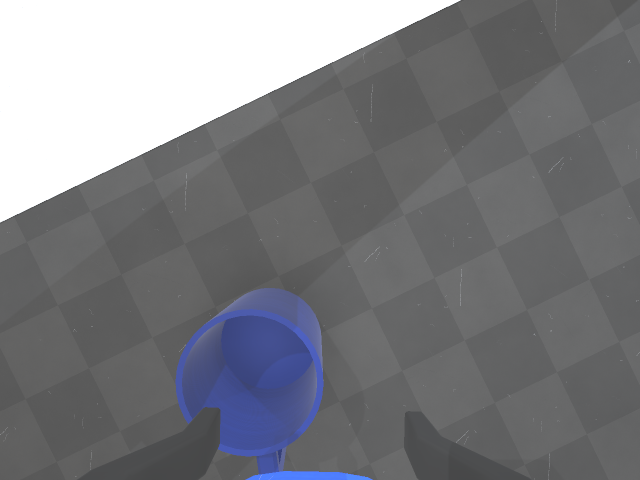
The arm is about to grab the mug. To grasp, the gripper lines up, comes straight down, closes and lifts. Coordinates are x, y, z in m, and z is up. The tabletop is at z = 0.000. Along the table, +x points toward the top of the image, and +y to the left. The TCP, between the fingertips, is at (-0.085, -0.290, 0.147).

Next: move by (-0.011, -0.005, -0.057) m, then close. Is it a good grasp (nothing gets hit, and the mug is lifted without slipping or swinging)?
No.

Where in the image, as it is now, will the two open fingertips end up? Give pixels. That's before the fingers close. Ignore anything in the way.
(259, 388) and (386, 391)

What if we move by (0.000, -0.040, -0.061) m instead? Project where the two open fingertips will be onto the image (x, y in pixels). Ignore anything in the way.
(326, 365) and (450, 367)

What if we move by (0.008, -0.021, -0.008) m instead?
(281, 396) and (454, 399)

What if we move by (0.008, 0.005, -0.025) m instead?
(225, 378) and (379, 381)
